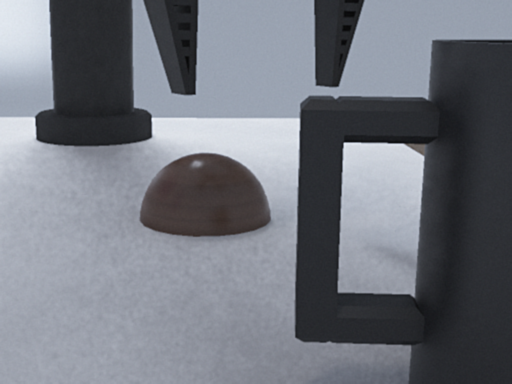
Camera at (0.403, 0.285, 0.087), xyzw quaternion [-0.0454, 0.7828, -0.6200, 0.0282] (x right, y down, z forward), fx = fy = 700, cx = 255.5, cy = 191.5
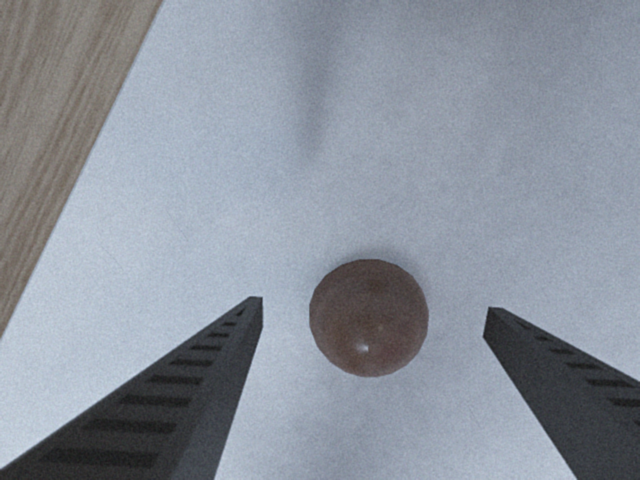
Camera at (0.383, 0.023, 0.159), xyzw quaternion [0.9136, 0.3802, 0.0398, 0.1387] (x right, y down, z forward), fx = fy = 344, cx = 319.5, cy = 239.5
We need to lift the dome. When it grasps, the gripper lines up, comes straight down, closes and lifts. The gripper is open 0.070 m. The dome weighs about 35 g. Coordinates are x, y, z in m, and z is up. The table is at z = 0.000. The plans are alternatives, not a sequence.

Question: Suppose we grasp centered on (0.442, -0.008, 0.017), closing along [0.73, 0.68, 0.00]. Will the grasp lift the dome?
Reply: No

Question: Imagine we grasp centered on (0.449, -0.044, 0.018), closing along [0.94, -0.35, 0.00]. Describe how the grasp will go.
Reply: It slips out of the fingers as they lift.
